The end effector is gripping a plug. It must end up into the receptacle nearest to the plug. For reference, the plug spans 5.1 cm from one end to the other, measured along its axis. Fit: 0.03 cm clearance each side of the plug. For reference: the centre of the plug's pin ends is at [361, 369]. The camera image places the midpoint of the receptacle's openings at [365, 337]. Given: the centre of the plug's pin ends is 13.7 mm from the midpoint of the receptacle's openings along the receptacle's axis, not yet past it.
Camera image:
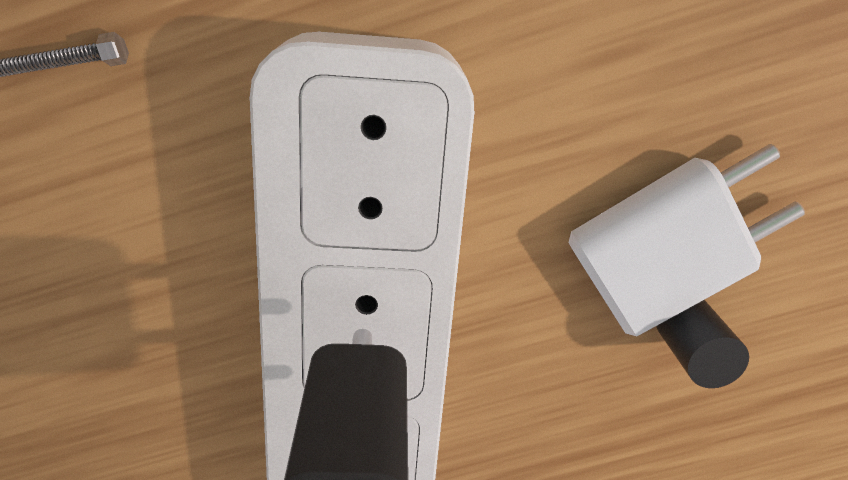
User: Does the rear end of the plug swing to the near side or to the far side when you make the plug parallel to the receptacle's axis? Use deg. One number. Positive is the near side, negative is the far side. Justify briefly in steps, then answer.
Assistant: Tip at [361, 369]
30 mm back along its center line: [352, 463]
If it were straight, that would be at [352, 463]
The difference has a component of 0.0 px to the near side
At about 3.95 px/mm, that's 0.0 / 3.95 = 0.0 mm
Its rear end leans asin(0.0 / 30) = 0° that way
So: 0

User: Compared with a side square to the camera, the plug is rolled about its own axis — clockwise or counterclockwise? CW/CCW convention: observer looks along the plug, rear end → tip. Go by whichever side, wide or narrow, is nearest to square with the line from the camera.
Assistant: Counterclockwise

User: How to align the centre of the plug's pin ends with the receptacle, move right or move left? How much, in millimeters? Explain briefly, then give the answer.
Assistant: Tip at [361, 369], receptacle at [365, 337]
Gap along the axis ≈ 13.7 mm
Pushed straight in, it lands at [364, 337]
Its miss has a component of 0.7 px left
Scale that way ≈ 3.92 px/mm
Offset = 0.7 / 3.92 = 0.2 mm
So: 0.2 mm right

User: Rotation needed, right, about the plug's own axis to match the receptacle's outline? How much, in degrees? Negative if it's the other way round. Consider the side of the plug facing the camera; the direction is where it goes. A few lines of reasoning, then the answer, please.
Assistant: Across its tip, its midline runs from [352, 369] to [370, 369]
Matched to the receptacle, that would run from [352, 369] to [370, 369]
So it's rolled about 0°
So: 0
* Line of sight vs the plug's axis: 36 degrees
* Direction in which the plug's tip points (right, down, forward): [-0.05, -0.42, 0.91]
